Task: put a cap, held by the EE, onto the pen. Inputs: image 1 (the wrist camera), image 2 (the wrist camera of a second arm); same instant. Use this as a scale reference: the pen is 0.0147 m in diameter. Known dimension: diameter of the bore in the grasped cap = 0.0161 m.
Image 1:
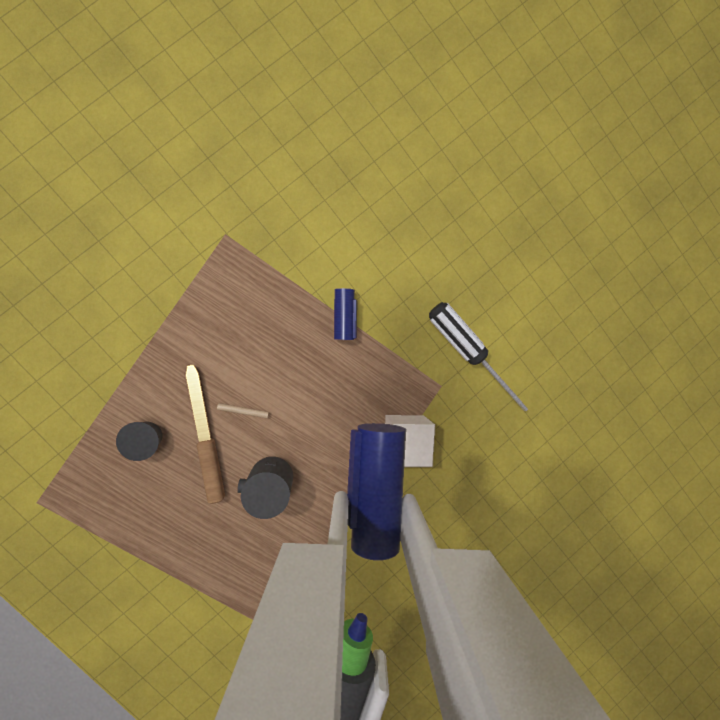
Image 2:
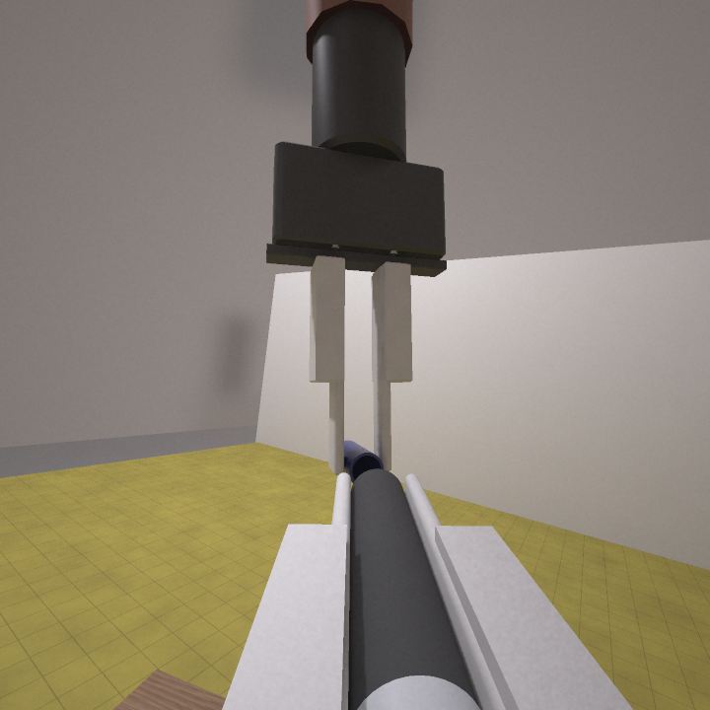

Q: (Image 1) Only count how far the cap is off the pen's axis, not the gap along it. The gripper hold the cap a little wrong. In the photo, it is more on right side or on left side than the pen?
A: Left side
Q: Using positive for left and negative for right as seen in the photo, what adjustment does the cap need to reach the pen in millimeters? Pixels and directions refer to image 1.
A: -3.5 mm
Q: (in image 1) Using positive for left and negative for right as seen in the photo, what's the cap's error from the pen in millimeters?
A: +3.5 mm
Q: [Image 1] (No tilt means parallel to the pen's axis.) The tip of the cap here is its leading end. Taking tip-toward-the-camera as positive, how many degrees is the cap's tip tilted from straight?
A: 3 degrees
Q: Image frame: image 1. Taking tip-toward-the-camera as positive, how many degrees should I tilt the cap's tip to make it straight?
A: -3 degrees
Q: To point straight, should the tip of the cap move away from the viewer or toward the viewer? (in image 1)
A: away
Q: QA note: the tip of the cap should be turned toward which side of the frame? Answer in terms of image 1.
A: Left
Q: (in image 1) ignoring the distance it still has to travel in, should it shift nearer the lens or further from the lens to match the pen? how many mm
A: nearer the lens, 4.4 mm
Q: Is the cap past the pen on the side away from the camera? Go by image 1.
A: Yes
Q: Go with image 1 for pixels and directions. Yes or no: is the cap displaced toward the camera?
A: No
